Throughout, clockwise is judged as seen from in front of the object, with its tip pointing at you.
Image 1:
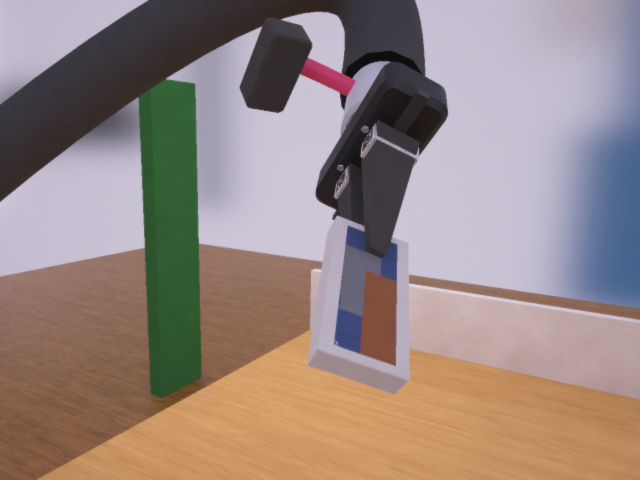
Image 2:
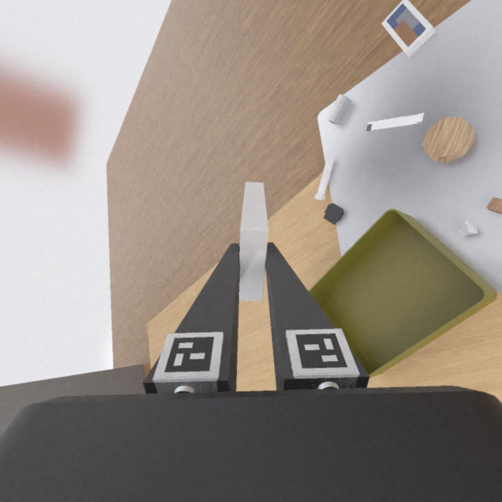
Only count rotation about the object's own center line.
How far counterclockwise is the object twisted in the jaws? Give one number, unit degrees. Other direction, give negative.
+4
